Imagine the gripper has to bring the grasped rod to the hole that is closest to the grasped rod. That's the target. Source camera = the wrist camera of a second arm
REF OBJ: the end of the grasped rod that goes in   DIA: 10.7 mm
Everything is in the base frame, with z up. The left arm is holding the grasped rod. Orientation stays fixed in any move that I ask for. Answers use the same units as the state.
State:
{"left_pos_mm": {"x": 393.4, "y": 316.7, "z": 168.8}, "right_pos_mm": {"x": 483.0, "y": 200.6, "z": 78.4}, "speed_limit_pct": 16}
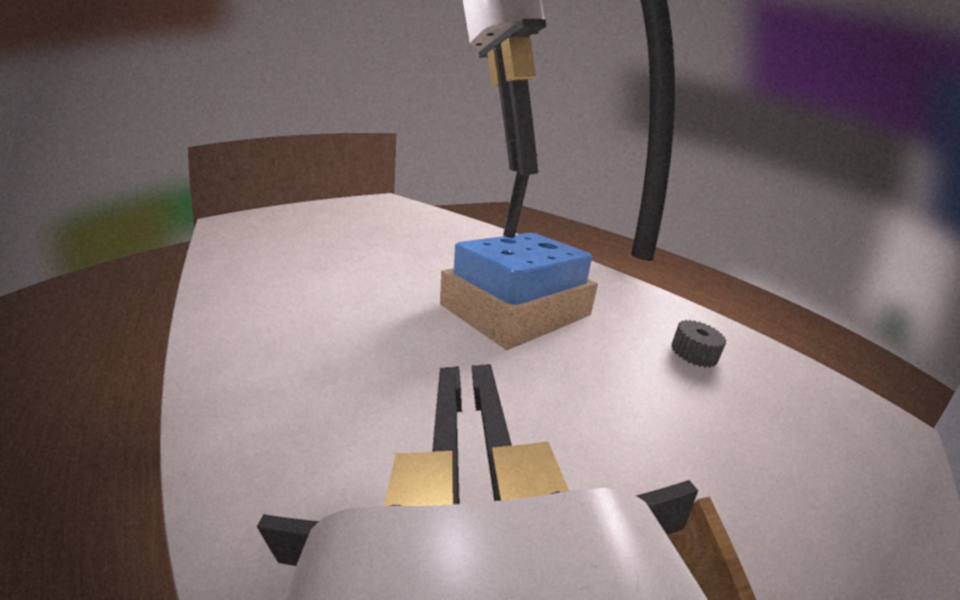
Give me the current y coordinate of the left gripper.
316.7

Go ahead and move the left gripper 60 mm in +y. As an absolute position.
{"x": 393.4, "y": 376.7, "z": 168.8}
